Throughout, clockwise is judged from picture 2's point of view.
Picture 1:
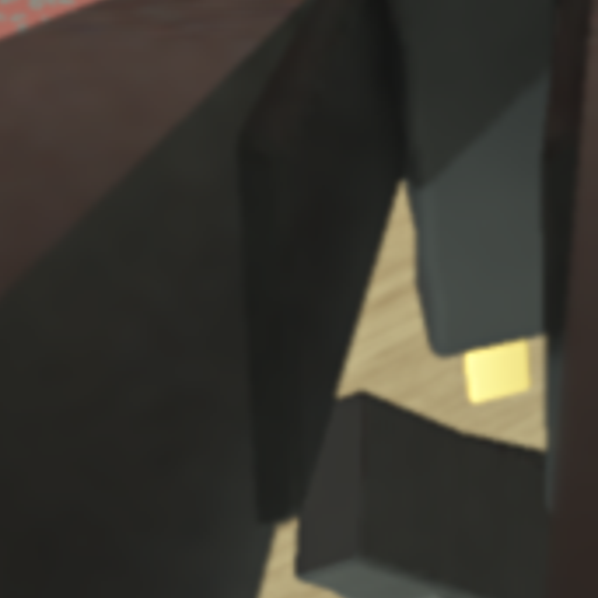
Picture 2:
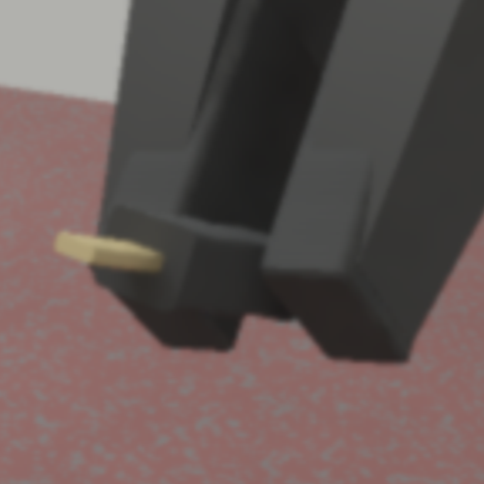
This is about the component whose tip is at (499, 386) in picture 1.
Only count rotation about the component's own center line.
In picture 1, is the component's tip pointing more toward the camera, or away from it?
away
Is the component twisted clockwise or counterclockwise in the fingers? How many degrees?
clockwise, 15 degrees
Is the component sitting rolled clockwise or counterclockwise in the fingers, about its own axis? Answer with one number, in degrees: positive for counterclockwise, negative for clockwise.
-15
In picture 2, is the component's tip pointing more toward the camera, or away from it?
toward
